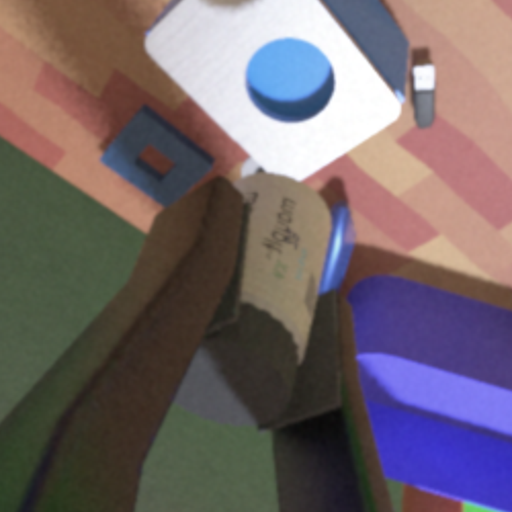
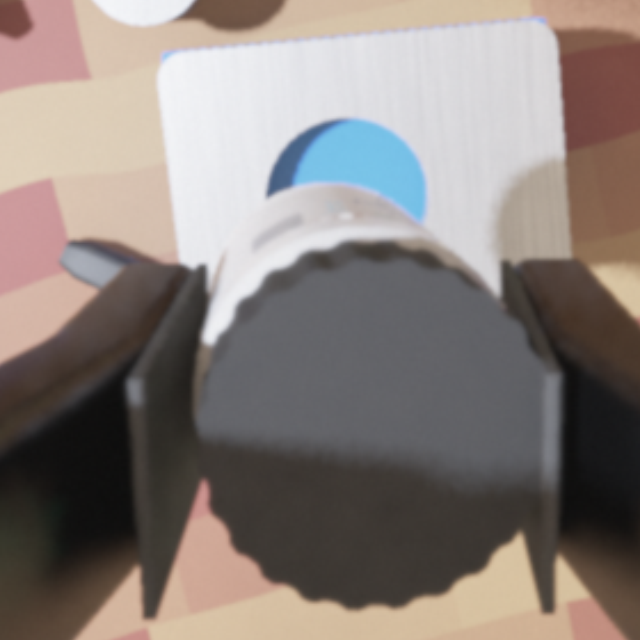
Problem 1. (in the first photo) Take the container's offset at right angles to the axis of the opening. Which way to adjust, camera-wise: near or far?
Near.
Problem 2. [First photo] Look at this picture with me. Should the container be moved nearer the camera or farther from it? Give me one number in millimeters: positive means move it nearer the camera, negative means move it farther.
+3 mm
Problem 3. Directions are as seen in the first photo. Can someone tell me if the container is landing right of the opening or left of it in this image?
It's landing right of it.
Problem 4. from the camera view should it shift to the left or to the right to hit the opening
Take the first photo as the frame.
to the left
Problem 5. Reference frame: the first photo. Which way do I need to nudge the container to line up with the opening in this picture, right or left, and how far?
Left, 4 mm
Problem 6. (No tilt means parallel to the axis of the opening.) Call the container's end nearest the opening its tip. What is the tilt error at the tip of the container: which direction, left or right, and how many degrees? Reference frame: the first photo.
Right, 5°
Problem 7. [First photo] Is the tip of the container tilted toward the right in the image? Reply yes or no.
yes
